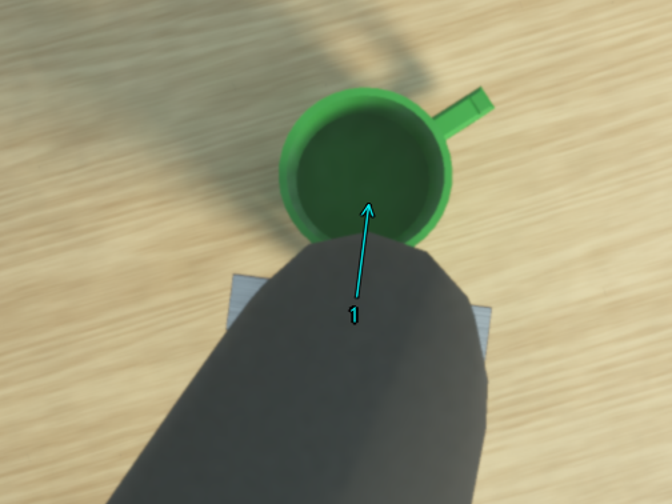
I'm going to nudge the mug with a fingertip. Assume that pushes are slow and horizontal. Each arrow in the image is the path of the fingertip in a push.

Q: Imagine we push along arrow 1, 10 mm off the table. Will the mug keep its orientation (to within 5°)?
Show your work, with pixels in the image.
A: The push goes from (356, 297) to (368, 204).
In the image, it goes mostly up.
The center of mass is at (374, 171).
The push's line passes through the center of mass.
Pushing up, through the center of mass, slides it with almost no turn.
Answer: Yes.
